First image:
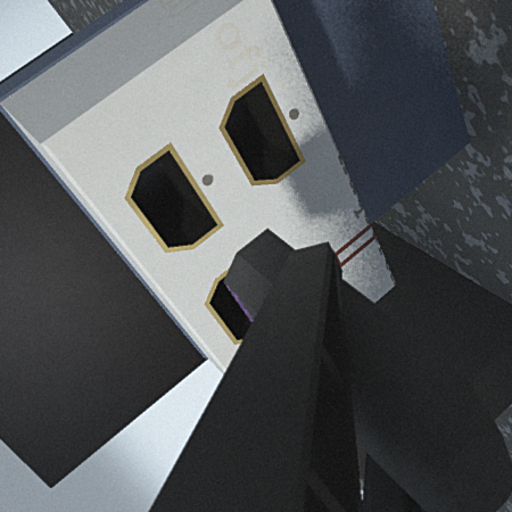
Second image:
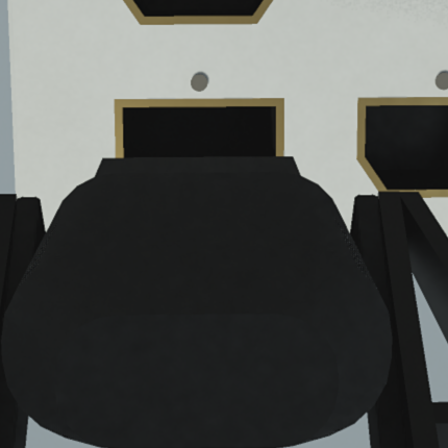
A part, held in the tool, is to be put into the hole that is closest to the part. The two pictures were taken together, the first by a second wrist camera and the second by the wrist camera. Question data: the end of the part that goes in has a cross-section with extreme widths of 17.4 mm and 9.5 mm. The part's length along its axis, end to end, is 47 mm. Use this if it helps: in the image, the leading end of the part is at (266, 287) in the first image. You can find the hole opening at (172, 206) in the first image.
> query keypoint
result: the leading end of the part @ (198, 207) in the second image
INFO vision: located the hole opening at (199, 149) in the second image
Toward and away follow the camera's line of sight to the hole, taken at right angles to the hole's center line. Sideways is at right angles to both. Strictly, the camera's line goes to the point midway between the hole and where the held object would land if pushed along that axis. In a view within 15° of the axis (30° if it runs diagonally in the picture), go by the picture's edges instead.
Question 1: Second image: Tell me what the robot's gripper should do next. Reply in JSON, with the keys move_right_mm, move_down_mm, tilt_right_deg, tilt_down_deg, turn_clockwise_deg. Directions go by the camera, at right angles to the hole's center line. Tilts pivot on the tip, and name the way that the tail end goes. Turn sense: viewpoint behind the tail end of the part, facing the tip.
{"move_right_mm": 0.0, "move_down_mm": -0.1, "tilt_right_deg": 0, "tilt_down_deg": -1, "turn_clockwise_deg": 0}
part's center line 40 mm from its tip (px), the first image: (441, 443)
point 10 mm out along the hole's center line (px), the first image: (197, 227)
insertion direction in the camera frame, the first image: [-0.59, -0.48, 0.65]
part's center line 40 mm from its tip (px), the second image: (196, 344)
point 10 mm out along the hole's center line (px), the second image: (199, 163)
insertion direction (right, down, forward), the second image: [0.00, -0.22, 0.98]
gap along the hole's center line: 33.2 mm
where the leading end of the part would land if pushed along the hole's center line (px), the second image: (200, 150)
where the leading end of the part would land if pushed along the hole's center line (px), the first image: (172, 206)
